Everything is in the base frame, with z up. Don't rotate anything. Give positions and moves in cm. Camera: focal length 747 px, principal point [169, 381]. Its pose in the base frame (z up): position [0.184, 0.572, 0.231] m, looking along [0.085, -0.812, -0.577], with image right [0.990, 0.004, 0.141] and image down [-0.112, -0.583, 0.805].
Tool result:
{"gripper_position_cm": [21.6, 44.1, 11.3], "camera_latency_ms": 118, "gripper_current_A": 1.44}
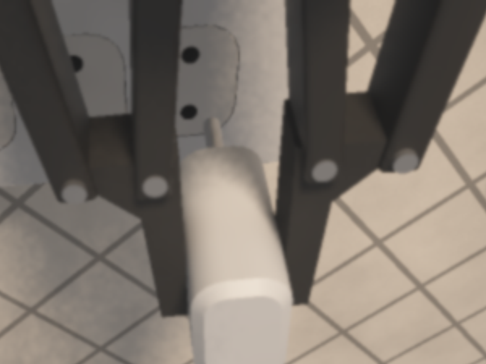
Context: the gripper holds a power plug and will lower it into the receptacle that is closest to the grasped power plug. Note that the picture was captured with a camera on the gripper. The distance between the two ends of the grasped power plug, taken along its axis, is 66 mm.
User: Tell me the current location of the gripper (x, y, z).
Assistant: [21.6, 44.1, 11.3]
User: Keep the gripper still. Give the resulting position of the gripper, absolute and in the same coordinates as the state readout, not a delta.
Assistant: [21.6, 44.1, 11.3]
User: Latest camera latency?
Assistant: 118 ms
